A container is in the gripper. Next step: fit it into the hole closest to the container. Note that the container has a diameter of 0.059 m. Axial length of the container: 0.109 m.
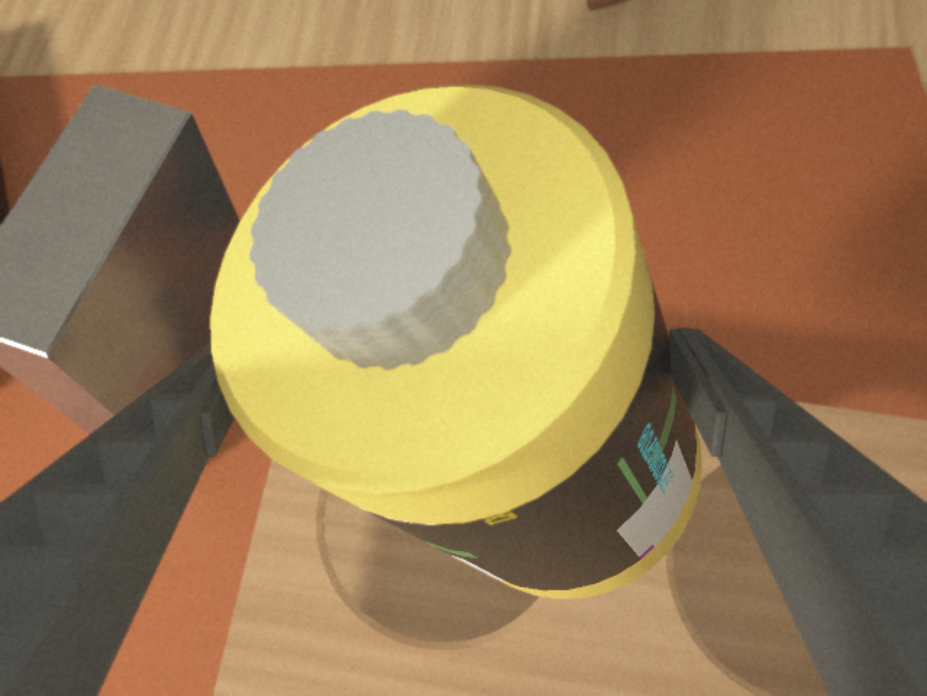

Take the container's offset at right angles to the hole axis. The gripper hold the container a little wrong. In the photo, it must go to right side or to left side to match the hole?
Left side

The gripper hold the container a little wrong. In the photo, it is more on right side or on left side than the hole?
Right side

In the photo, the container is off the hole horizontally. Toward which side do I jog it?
The left side

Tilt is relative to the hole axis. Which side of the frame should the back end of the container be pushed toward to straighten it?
Right

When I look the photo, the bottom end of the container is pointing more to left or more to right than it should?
right

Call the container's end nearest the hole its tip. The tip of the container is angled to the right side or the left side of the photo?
It is angled to the right side.
